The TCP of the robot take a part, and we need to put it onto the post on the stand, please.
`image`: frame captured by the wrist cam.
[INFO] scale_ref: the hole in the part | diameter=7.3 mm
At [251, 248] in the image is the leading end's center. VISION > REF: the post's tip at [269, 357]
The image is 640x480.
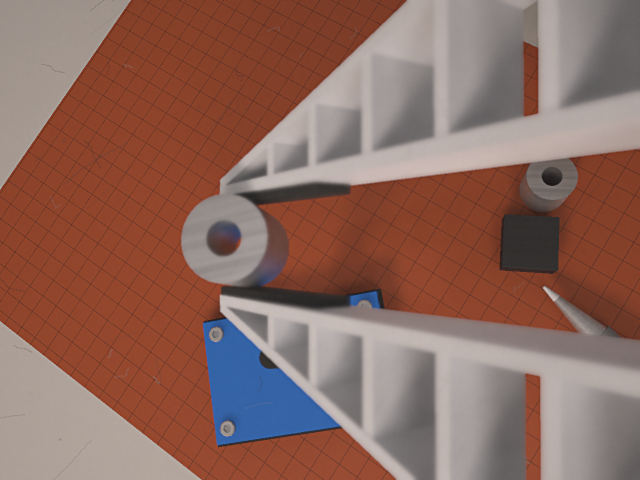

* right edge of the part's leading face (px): [289, 247]
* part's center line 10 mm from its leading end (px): [237, 243]
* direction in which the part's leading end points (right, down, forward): [0.18, 0.12, 0.98]
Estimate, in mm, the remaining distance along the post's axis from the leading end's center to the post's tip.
Can't tell exactly when looking along the axis: probably 29 to 48 mm. A look from the side would settle it.
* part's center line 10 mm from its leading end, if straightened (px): [237, 240]
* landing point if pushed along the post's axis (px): [294, 275]
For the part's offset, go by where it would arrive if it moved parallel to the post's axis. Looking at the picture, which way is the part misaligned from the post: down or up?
Up
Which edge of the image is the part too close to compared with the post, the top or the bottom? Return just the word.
top
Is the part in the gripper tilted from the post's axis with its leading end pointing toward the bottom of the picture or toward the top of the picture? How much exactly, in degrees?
up, 4°
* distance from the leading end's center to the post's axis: 25.1 mm
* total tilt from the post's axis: 4°
